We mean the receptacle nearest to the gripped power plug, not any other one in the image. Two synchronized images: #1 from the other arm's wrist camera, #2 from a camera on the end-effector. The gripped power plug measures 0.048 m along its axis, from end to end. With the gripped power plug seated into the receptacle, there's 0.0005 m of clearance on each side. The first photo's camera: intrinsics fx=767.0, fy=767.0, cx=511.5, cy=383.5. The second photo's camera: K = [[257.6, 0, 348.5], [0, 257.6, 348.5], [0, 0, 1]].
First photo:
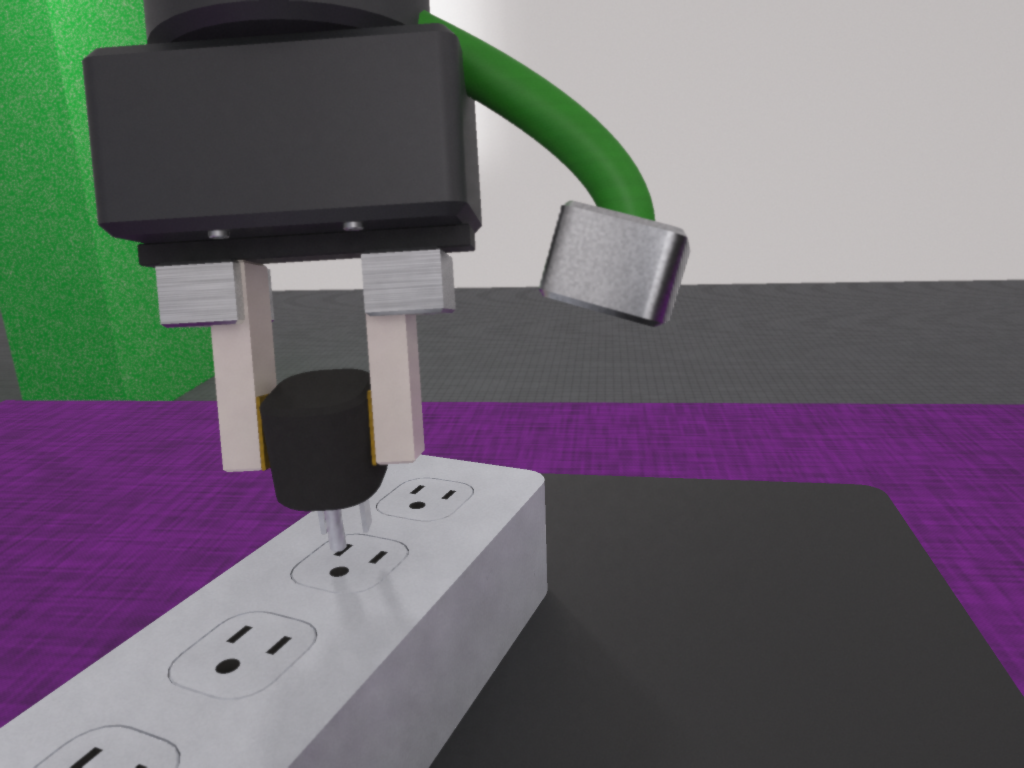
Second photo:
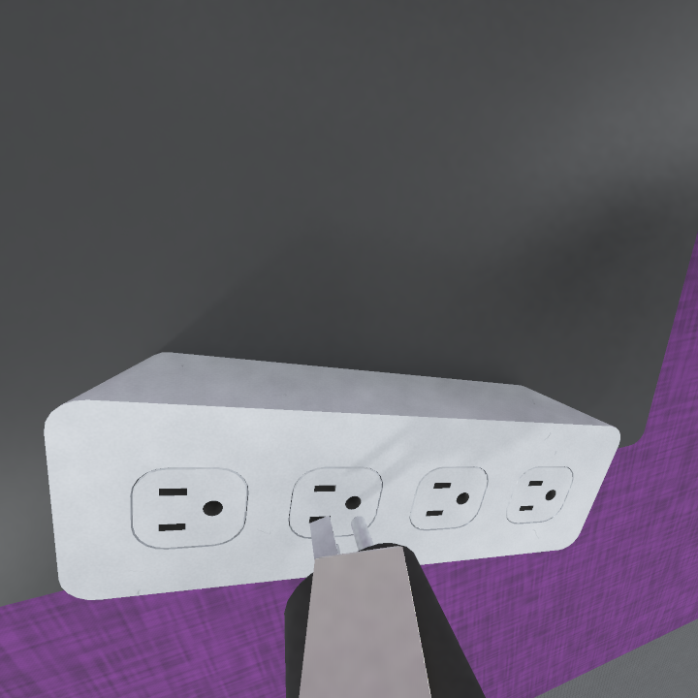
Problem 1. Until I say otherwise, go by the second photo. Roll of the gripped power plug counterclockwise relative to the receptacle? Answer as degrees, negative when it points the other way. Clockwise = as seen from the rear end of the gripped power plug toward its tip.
+22

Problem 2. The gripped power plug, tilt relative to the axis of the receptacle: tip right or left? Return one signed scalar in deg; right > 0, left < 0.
-2

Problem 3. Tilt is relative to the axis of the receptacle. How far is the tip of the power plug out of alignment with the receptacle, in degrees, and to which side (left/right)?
2 degrees, left

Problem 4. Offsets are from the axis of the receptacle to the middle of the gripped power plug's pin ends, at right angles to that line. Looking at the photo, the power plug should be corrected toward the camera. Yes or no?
Yes

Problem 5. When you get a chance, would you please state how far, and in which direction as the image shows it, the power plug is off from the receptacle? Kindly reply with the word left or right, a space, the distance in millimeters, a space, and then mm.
left 0.6 mm

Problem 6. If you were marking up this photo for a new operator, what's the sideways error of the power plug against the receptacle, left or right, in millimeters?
Left, 0.6 mm
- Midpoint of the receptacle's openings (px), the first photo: [350, 561]
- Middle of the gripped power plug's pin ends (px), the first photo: [343, 537]
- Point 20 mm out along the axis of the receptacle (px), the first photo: [344, 501]
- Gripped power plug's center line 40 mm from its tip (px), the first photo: [323, 413]
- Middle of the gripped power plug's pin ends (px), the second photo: [340, 527]
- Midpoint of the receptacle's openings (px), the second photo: [337, 503]
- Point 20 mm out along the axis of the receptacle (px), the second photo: [349, 562]
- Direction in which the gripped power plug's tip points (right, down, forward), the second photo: [-0.26, -0.26, 0.93]
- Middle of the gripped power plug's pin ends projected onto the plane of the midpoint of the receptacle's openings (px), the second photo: [336, 507]
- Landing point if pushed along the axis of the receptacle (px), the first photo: [345, 560]

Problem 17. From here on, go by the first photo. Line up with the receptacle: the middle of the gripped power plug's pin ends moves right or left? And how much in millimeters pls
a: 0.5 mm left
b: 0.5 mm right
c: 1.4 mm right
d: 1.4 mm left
c
